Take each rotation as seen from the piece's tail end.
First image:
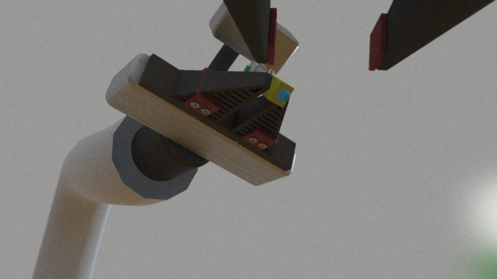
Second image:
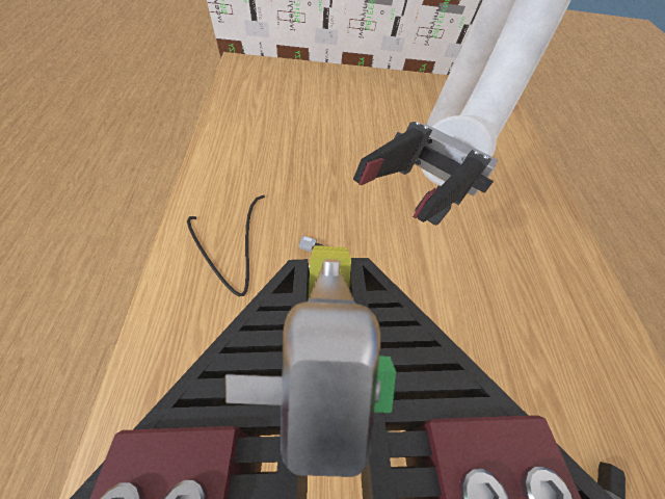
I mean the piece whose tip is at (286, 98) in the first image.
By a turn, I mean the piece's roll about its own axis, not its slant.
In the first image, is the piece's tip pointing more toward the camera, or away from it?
toward
